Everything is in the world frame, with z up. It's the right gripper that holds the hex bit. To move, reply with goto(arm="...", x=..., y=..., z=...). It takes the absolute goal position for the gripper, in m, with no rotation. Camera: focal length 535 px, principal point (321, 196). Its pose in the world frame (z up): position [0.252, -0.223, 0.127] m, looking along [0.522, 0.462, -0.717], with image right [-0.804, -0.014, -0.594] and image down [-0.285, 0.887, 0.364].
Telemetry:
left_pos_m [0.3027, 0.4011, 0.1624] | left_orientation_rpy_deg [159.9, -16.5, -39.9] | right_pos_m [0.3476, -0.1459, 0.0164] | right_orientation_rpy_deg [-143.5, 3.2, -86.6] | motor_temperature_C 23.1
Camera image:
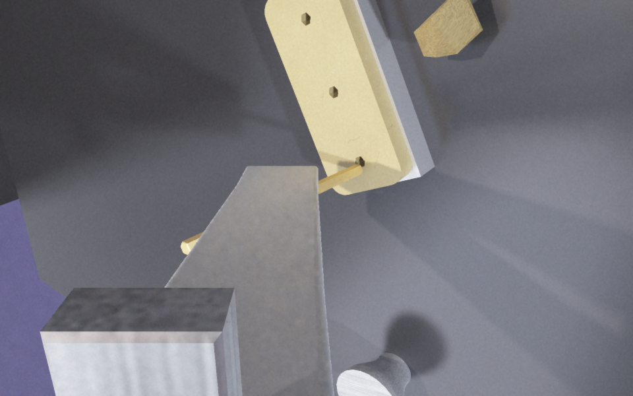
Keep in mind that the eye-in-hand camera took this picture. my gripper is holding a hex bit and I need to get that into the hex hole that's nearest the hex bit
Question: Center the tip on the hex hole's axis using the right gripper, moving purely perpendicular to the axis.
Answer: goto(arm="right", x=0.3482, y=-0.1479, z=0.0164)
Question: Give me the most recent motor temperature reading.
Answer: 23.1 C
